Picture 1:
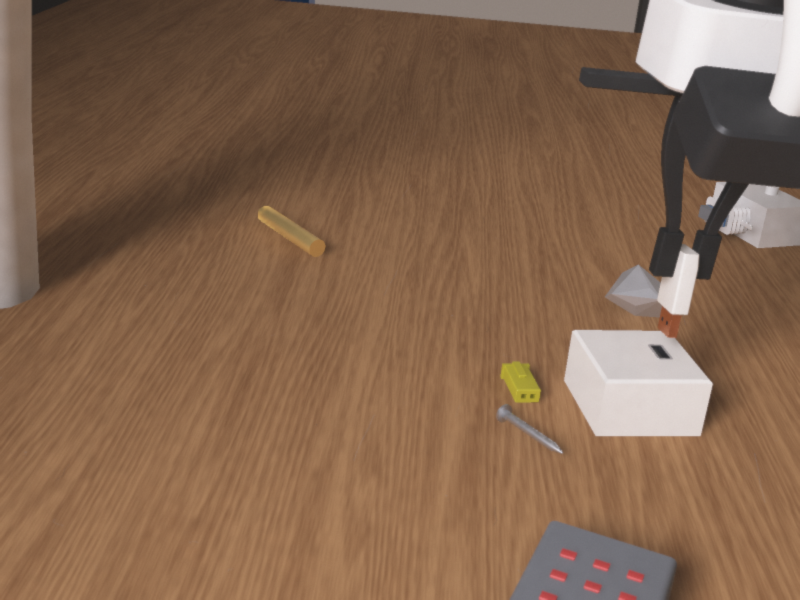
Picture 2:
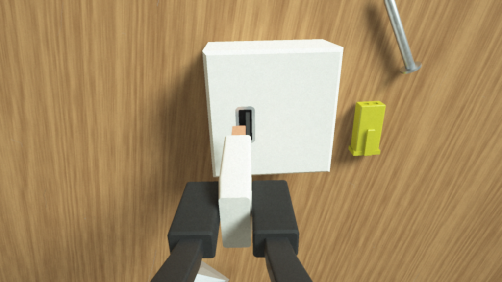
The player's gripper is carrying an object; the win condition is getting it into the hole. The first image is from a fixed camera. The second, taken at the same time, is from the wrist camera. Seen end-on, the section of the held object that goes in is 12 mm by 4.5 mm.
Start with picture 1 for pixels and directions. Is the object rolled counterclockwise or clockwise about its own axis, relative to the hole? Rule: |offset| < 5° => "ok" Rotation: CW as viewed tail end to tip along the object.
ok

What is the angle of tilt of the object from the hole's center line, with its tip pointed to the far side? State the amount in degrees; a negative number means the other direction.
-5

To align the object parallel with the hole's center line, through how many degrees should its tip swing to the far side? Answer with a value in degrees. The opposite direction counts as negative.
+5

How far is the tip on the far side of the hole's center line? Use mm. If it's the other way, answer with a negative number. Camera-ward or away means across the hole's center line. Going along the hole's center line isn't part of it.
+3

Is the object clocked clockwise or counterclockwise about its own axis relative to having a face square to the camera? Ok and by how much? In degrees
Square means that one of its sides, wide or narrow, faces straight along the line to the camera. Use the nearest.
counterclockwise, 26°

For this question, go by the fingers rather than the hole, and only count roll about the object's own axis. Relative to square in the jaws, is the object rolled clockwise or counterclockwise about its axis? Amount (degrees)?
0°

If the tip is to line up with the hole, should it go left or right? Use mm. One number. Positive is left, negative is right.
+1

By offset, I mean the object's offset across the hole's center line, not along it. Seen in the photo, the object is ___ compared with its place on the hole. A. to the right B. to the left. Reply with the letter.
A
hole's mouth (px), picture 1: (660, 351)
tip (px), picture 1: (666, 333)
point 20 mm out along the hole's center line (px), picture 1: (668, 311)
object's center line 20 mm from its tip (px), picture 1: (675, 291)
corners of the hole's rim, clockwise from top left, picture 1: (650, 345), (660, 345), (670, 358), (660, 358)
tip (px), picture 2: (239, 140)
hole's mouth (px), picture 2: (245, 125)
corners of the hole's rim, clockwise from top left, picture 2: (238, 109), (251, 109), (252, 140), (239, 140)
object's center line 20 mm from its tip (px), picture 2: (237, 174)
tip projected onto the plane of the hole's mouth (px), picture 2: (239, 131)
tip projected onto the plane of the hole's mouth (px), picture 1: (663, 349)
